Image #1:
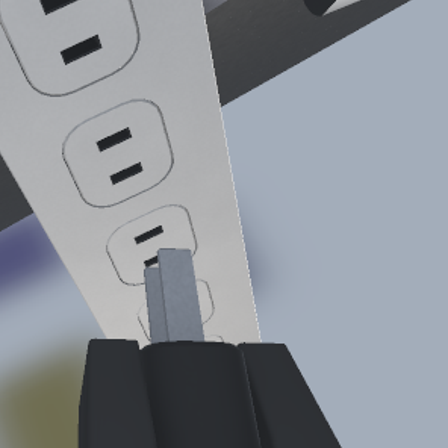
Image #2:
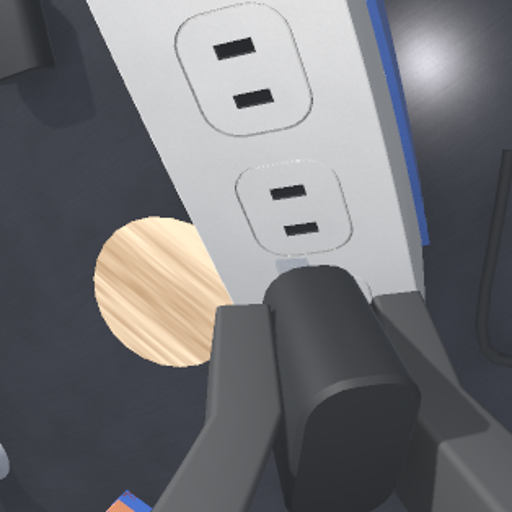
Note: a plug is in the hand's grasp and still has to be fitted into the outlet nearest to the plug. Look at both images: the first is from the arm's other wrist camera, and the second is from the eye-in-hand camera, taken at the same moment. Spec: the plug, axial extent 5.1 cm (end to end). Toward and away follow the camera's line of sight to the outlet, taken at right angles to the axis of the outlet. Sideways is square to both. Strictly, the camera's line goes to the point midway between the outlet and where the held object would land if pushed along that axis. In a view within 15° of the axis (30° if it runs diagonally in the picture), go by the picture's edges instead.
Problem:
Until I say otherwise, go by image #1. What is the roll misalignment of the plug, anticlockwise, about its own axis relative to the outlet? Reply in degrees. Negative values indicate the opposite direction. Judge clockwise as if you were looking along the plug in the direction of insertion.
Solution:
-20
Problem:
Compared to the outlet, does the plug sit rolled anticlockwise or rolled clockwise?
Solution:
clockwise
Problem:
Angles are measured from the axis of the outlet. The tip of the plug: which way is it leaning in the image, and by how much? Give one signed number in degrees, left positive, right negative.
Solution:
-23°
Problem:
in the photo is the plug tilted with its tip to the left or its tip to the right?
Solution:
right
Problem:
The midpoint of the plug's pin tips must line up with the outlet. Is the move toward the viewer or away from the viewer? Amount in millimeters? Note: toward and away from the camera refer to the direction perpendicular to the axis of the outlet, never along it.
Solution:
2.9 mm toward
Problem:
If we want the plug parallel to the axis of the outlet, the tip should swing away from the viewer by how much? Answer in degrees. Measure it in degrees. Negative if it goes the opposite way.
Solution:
13
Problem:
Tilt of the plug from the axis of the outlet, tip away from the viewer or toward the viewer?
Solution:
toward
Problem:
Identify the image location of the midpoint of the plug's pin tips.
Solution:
[165, 259]
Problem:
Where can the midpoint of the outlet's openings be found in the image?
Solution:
[120, 157]
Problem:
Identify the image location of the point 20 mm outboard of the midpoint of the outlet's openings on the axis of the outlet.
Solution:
[156, 218]
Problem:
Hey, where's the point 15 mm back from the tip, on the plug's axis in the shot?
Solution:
[175, 339]
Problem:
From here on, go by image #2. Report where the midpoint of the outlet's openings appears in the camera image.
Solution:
[294, 211]
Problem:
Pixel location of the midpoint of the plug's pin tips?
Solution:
[288, 287]
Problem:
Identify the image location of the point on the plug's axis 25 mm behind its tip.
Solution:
[314, 356]
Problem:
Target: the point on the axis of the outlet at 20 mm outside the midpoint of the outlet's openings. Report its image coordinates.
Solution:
[285, 272]
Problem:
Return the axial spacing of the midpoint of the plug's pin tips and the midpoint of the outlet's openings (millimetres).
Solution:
27.4
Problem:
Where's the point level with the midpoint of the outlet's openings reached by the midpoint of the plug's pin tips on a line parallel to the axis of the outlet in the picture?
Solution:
[300, 200]
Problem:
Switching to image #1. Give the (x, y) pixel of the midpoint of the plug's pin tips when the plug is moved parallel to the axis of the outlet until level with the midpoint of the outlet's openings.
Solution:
[115, 169]
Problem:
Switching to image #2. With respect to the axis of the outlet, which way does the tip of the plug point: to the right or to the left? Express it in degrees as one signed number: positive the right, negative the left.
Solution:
-15
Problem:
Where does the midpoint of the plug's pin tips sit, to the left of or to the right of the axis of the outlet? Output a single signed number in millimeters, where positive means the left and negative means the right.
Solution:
-1.1
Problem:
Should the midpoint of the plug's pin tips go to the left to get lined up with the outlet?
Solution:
yes
